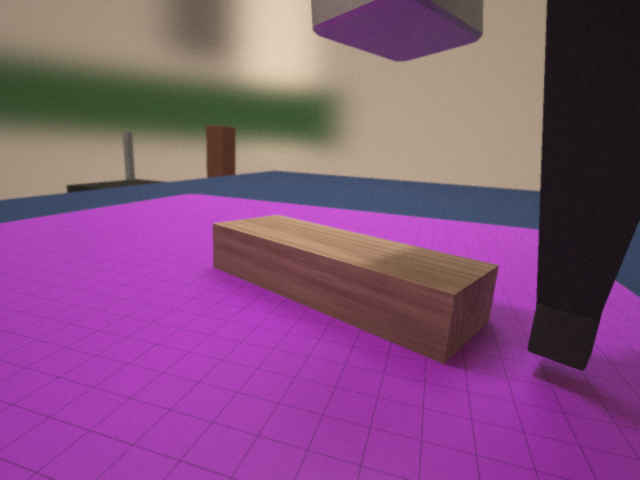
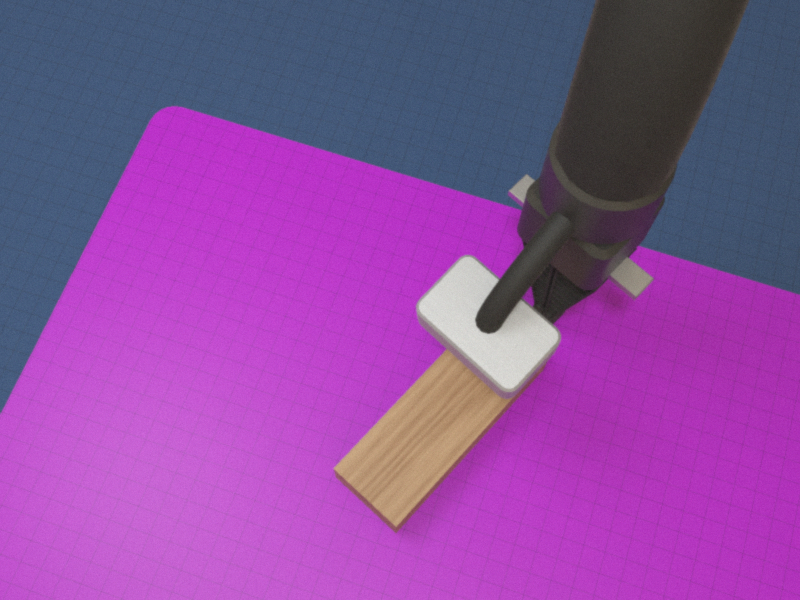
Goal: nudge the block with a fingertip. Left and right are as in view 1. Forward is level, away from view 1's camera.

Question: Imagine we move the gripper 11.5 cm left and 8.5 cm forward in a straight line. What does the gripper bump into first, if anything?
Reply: The block
